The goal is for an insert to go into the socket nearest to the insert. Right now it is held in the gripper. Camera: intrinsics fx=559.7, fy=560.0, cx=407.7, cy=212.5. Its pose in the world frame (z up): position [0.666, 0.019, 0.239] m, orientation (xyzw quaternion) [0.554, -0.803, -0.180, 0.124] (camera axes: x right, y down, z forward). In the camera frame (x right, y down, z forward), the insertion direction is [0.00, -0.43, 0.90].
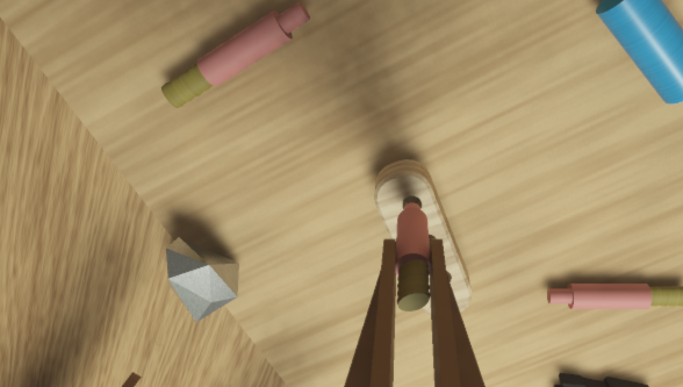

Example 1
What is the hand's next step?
It's lined up and straight, so push it straight in.
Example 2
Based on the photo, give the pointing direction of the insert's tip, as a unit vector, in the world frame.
[0.00, 0.00, -1.00]
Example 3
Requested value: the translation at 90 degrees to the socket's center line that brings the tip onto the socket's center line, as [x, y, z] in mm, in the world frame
[-0.1, 0.0, 0.0]
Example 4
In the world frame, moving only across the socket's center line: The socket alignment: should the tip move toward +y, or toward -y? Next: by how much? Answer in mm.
0.0 mm
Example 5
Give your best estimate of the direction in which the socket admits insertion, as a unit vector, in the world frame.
[0.00, 0.00, -1.00]
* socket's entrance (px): [412, 204]
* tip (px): [412, 210]
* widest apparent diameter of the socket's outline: 20 px
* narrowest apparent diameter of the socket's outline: 18 px
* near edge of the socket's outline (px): [411, 195]
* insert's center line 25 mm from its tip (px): [412, 243]
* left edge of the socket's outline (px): [402, 205]
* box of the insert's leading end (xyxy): [403, 202, 421, 218]
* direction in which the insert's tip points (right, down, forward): [0.00, -0.43, 0.90]
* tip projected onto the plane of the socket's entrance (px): [412, 204]
